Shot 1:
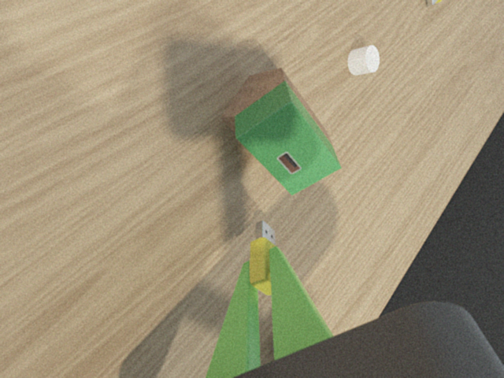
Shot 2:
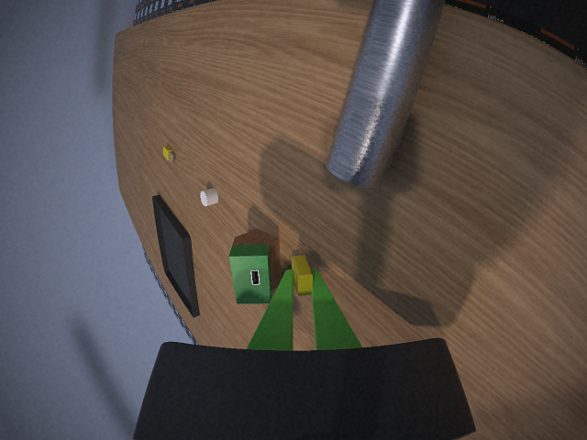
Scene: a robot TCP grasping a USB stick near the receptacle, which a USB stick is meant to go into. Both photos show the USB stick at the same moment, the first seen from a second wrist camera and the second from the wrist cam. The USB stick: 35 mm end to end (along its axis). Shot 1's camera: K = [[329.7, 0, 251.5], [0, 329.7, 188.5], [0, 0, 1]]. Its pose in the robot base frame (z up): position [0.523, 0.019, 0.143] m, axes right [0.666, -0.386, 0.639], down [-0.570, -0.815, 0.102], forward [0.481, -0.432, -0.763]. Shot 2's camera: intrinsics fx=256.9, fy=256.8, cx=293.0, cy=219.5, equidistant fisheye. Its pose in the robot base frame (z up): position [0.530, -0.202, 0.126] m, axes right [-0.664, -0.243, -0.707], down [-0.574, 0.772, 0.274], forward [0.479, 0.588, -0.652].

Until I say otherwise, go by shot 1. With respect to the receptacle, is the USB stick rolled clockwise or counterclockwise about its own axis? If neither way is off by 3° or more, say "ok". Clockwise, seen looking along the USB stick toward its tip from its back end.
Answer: ok
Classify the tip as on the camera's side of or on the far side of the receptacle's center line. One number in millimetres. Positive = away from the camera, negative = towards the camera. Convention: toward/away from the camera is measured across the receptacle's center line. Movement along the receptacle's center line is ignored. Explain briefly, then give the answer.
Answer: Shot 1: tip at (265, 226), receptacle at (289, 163)
Shot 2: tip at (295, 256), receptacle at (255, 277)
Let g be the gap along the axis, d the offset away from shot 1's camera, and s the offset to the right in shot 1
s ≈ -17.1 mm
In shot 1 it looks 30.1 mm out along the axis: 0.64 g + 0.76 d + 0.06 s = 30.1
In shot 2 it looks -17.7 mm out along the axis: 0.58 g - 0.78 d - 0.24 s = -17.7
Solving: g = 8.2 mm, d = 34.1 mm
=> 34.1
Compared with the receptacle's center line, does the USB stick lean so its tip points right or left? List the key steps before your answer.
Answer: Tip at (265, 226)
30 mm back along its center line: (266, 278)
If it were straight, that would be at (271, 276)
The difference has a component of 5.6 px left
At about 2.12 px/mm, that's 5.6 / 2.12 = 2.6 mm
Its back end leans asin(2.6 / 30) = 5° that way, so its tip points right
=> Right
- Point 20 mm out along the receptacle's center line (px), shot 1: (295, 192)
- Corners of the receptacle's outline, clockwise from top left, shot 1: (277, 158), (286, 152), (300, 168), (291, 173)
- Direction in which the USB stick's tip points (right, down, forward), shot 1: [0.02, -0.73, 0.68]
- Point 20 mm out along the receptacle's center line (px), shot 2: (253, 293)
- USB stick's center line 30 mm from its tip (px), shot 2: (303, 281)
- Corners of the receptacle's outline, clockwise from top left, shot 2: (251, 270), (257, 270), (259, 283), (252, 284)
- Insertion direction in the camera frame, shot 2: [-0.06, -0.37, 0.93]
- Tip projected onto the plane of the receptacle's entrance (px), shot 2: (294, 251)
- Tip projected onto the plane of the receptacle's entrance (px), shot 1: (264, 215)
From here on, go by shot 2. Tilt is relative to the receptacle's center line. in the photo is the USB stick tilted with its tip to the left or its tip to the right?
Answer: left
